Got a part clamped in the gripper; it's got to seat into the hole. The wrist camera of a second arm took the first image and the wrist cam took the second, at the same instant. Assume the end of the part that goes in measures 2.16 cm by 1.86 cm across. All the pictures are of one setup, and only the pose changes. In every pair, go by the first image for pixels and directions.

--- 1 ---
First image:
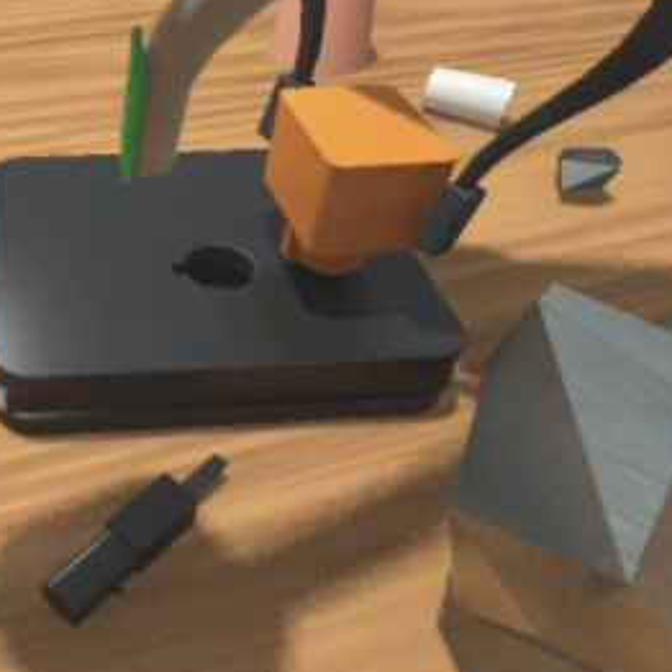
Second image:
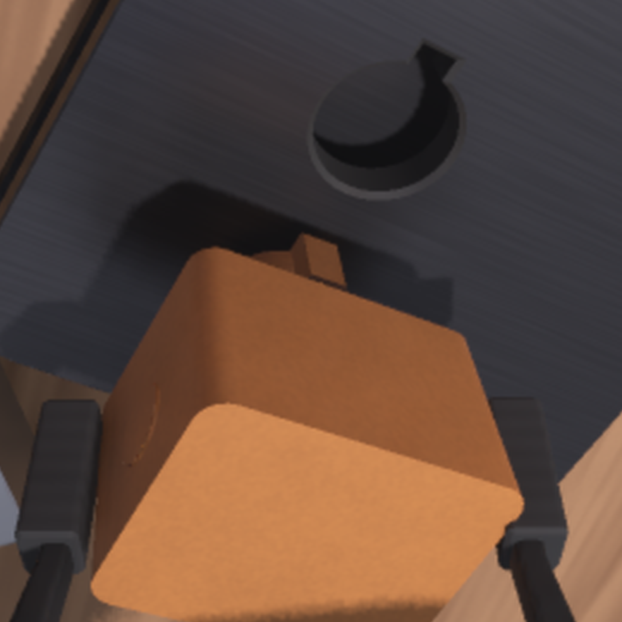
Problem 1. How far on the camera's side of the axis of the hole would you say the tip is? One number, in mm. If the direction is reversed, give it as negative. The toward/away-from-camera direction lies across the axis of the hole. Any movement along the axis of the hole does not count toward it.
-10.3
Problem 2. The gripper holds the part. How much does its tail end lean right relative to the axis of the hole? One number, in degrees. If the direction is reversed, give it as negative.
0
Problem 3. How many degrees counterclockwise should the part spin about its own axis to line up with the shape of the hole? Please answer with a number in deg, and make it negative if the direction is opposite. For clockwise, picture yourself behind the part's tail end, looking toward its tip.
-2
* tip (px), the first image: [327, 253]
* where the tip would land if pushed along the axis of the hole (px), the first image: [325, 261]

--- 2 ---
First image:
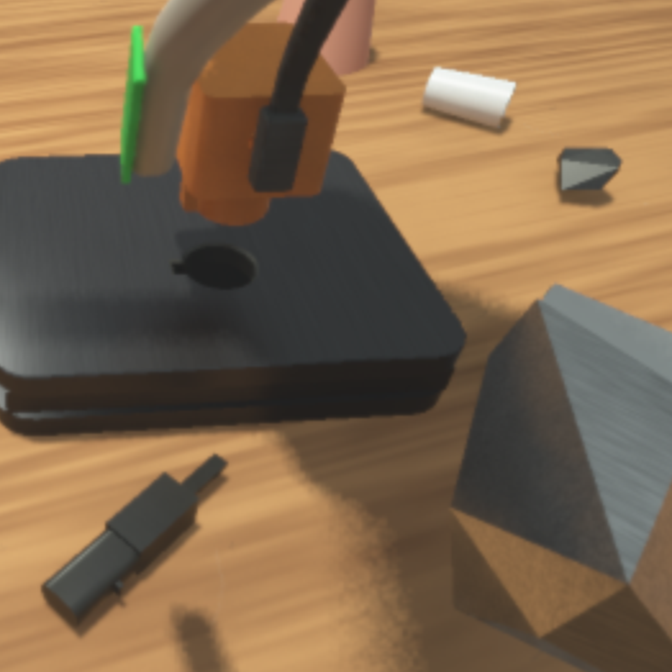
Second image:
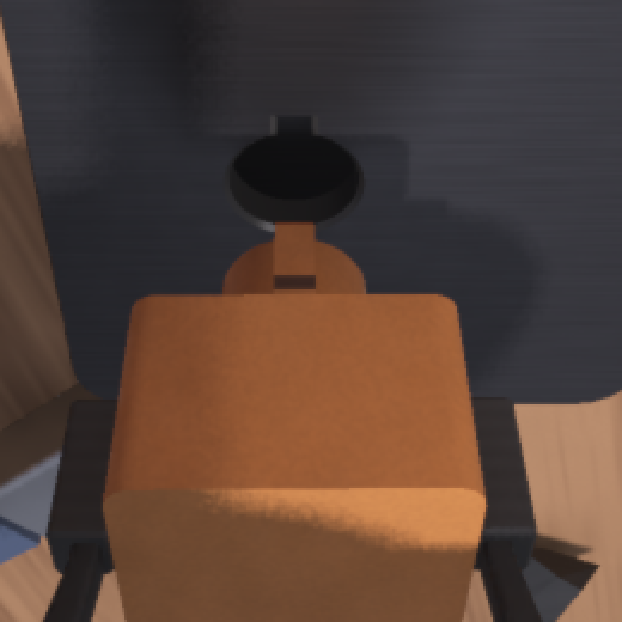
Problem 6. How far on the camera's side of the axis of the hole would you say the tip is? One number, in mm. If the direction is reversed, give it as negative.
0.0
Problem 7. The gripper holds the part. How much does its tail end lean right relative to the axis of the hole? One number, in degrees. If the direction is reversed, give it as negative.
0
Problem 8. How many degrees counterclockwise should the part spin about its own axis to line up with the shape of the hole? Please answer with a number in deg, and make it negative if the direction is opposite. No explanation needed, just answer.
0
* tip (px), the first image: [229, 204]
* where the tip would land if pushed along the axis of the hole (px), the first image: [219, 264]
